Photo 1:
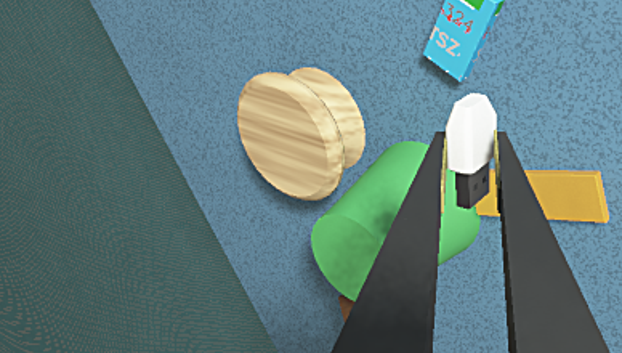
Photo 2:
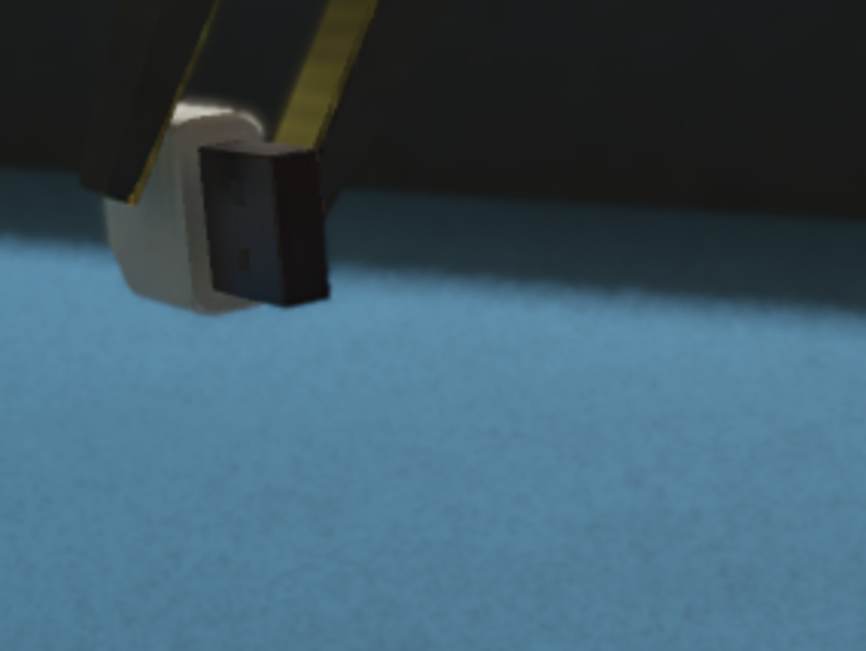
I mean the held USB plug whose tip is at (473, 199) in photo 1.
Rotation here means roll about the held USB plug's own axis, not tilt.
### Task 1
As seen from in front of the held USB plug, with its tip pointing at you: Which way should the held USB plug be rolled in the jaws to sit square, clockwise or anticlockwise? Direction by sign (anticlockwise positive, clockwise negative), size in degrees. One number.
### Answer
-30
